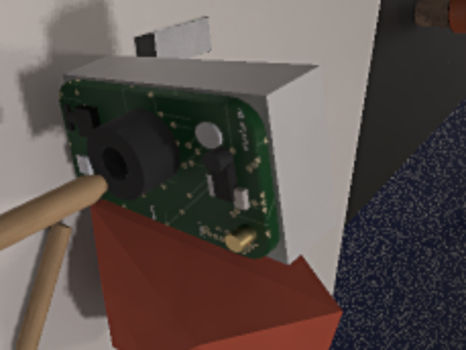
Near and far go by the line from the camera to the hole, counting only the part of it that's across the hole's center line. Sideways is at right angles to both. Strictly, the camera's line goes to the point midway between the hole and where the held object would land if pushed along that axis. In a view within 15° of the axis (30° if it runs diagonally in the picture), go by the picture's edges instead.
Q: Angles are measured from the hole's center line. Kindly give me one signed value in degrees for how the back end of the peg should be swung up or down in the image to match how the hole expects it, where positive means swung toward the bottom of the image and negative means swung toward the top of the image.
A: +2°
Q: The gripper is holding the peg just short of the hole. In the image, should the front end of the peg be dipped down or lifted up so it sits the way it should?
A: up
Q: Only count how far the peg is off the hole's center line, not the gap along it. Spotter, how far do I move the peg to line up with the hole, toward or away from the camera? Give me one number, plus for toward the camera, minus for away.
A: -5 mm
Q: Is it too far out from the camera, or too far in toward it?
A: Too far in toward the camera, 5 mm.
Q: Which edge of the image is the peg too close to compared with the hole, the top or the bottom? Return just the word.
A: bottom
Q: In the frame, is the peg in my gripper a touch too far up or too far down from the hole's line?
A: down
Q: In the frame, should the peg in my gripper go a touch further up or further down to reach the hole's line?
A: up
